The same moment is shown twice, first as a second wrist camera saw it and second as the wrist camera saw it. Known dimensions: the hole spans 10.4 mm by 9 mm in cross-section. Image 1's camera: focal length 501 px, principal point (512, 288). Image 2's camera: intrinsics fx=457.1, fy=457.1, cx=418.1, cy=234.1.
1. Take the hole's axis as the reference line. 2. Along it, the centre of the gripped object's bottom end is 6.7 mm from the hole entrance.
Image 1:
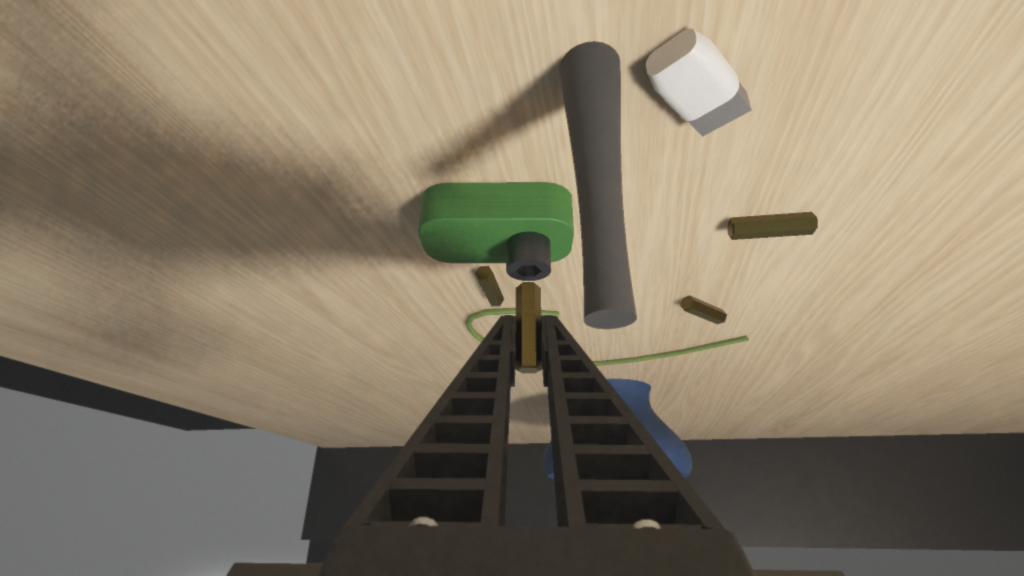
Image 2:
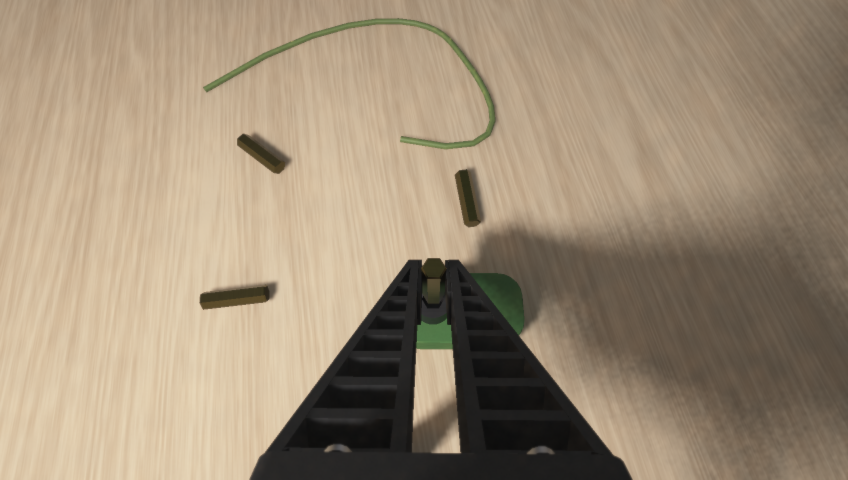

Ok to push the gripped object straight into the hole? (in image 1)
Yes. It's lined up and straight, so guide it straight in.
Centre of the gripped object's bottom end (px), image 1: (528, 286)
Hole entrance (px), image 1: (528, 271)
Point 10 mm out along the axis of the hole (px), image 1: (528, 294)
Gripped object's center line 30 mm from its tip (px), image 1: (528, 361)
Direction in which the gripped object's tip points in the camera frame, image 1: [0.01, -0.90, 0.44]
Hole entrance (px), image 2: (433, 298)
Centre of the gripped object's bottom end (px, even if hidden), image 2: (433, 294)
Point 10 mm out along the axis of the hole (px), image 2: (433, 292)
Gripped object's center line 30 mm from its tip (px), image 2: (433, 271)
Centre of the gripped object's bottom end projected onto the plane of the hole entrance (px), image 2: (433, 298)
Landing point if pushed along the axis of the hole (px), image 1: (528, 271)
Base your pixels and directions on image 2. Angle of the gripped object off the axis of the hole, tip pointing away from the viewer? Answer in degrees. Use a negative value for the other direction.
0
